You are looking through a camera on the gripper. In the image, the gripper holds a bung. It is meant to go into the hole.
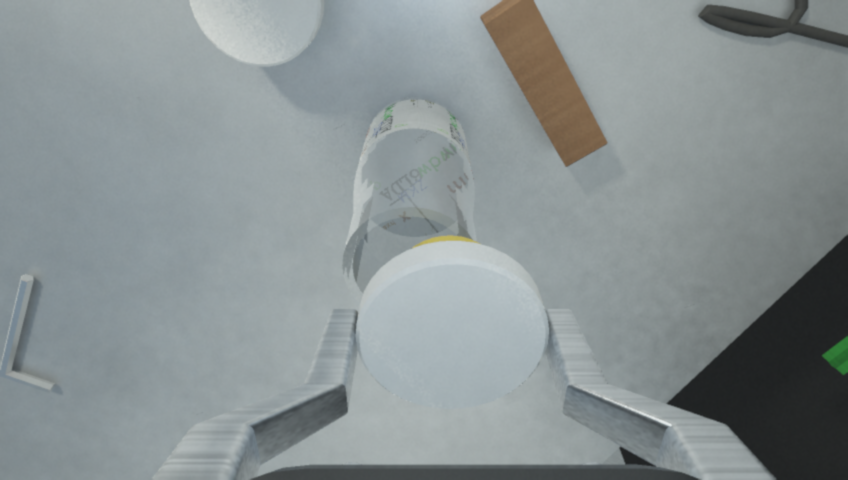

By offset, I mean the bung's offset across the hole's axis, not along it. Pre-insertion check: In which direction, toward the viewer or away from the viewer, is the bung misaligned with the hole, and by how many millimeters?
Away from the viewer, 0.9 mm
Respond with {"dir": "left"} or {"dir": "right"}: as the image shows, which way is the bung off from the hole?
{"dir": "right"}
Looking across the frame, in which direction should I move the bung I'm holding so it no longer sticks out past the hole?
To the left.
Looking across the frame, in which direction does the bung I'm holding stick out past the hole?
To the right.
